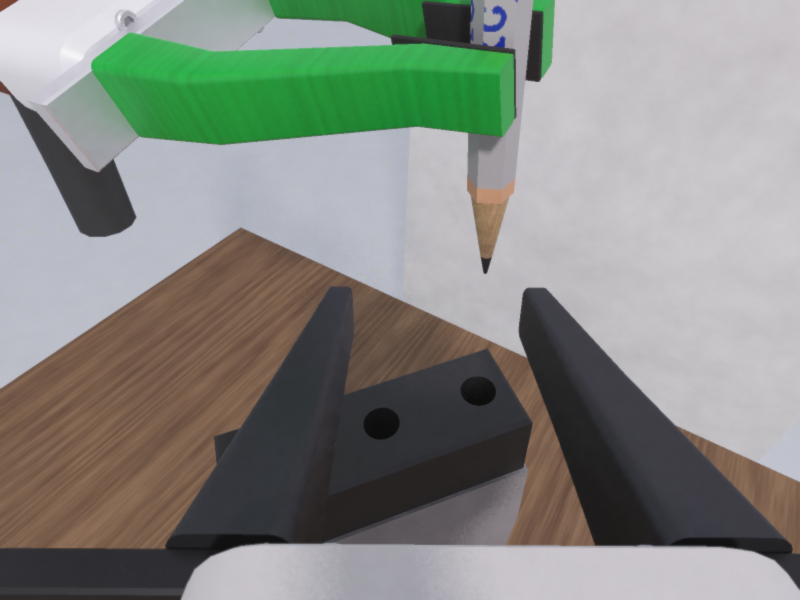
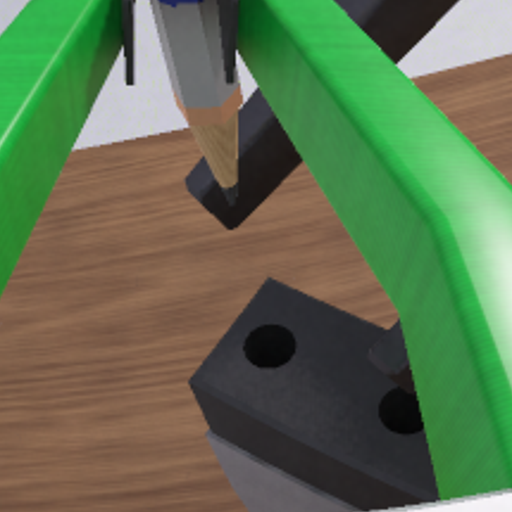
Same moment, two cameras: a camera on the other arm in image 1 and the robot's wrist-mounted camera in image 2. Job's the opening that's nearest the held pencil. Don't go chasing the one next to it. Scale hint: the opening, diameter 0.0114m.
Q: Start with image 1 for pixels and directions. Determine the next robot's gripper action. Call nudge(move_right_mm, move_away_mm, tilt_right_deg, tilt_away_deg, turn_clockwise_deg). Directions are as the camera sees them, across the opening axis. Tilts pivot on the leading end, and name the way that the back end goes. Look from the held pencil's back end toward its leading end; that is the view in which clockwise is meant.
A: nudge(0.2, 0.0, 0, 0, 0)
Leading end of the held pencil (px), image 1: (485, 272)
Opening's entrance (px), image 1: (478, 390)
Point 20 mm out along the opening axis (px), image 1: (480, 351)
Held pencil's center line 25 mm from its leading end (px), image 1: (490, 188)
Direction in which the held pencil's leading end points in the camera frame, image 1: [0.07, 0.69, 0.72]
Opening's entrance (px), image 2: (269, 346)
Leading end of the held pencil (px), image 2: (233, 203)
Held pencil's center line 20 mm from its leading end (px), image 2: (214, 122)
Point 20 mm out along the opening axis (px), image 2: (257, 299)
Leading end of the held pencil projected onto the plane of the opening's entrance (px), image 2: (270, 346)
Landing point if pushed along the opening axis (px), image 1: (477, 390)
